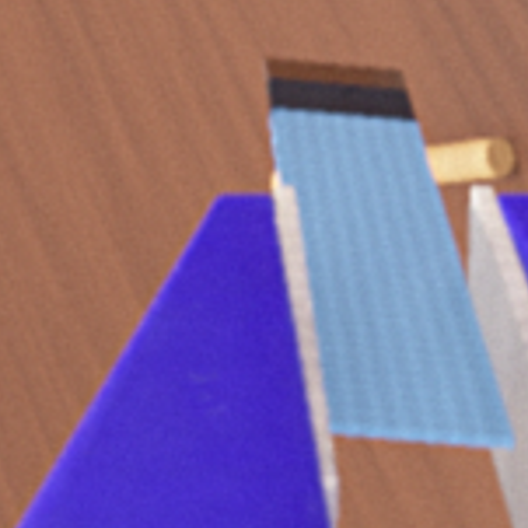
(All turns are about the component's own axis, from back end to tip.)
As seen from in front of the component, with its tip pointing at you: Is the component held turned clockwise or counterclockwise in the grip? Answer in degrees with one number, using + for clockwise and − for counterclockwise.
-6
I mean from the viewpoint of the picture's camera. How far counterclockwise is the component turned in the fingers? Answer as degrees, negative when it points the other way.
-6
